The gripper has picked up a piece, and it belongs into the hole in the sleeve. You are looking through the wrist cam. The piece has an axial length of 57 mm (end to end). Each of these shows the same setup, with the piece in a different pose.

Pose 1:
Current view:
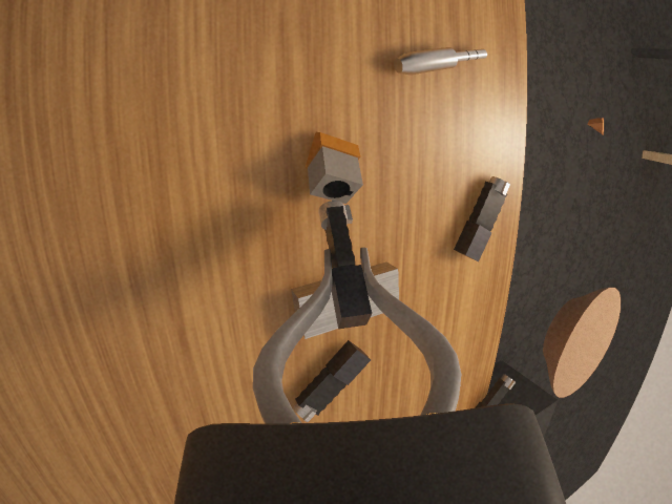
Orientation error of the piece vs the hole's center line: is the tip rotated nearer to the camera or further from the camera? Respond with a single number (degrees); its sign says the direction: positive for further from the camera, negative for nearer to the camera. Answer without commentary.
-2.5
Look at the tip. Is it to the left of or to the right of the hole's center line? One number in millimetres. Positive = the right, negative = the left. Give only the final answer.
-3.5
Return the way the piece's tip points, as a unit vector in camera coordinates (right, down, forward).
[-0.17, -0.87, 0.46]

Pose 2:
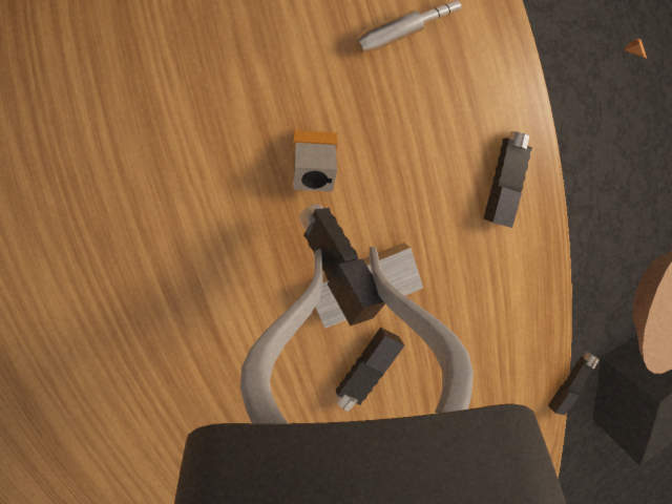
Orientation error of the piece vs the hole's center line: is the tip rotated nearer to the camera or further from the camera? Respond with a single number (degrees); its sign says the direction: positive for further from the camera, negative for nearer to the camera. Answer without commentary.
-0.8
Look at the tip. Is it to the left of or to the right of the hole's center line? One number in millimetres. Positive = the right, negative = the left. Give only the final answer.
-2.0
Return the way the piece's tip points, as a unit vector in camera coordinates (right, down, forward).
[-0.45, -0.77, 0.46]
